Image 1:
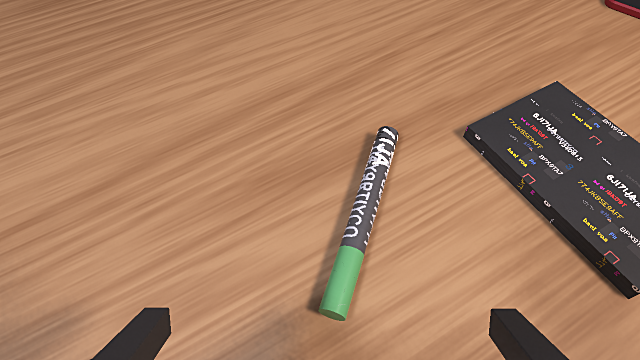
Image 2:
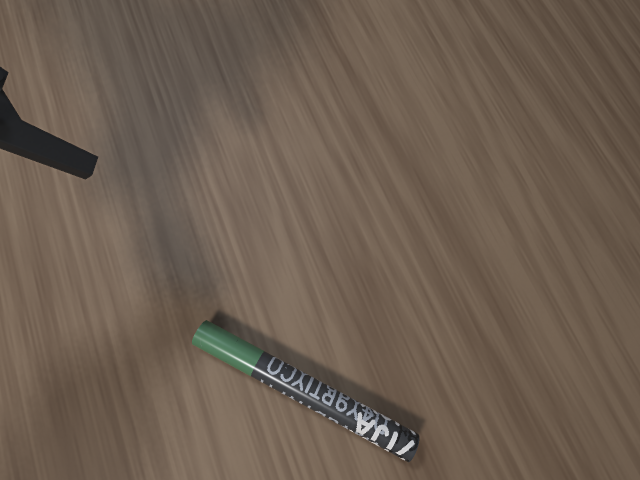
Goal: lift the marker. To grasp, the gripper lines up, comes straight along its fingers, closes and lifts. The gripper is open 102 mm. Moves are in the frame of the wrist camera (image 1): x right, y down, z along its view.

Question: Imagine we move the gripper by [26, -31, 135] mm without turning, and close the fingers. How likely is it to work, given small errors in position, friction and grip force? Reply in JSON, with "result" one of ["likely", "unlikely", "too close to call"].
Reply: {"result": "too close to call"}

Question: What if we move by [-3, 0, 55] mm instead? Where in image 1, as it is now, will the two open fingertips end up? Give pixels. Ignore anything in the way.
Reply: [207, 279] and [431, 279]
